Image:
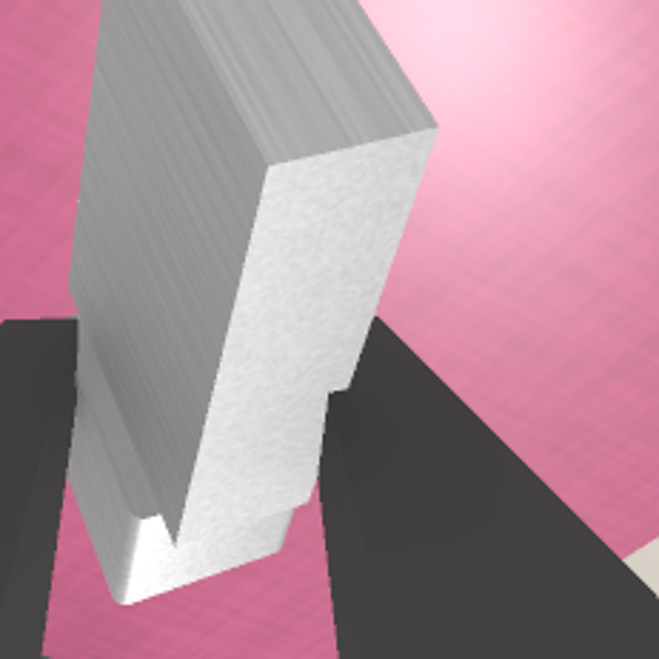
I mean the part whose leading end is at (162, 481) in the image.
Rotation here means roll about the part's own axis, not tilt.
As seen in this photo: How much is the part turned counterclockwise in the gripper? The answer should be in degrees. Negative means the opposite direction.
22

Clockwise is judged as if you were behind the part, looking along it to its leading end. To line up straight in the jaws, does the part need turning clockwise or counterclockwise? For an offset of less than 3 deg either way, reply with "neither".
Clockwise

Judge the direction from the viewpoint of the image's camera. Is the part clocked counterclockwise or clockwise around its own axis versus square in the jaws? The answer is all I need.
Counterclockwise

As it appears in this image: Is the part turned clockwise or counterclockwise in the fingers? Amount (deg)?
Counterclockwise, 22 deg
